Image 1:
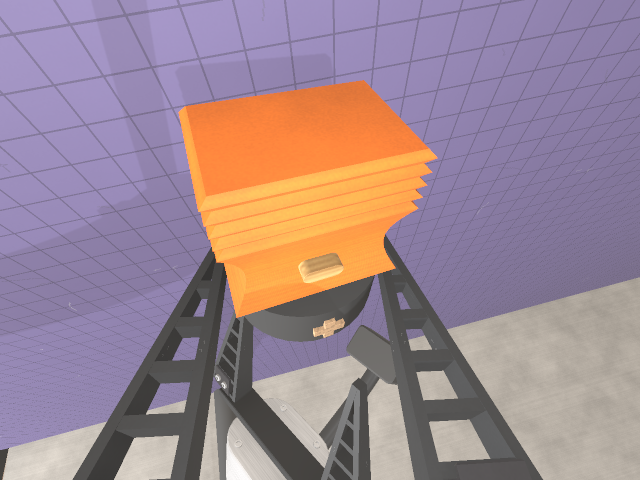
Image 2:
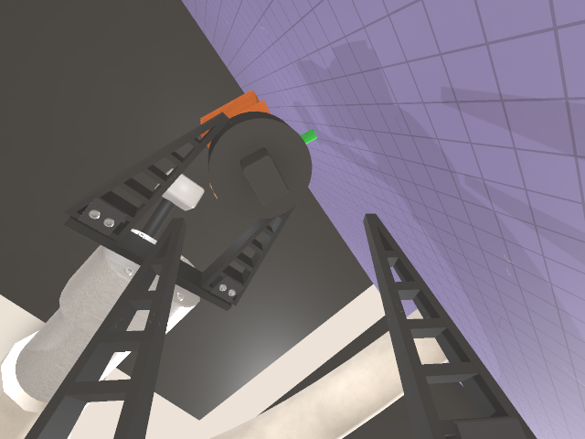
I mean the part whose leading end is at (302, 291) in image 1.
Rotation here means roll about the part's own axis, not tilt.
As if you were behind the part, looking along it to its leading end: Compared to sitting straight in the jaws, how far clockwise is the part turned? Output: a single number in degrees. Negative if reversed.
-18

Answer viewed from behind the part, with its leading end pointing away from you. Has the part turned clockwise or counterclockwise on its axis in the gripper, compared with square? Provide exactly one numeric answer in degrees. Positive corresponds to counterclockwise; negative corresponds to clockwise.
18

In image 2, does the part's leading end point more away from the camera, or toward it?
Toward
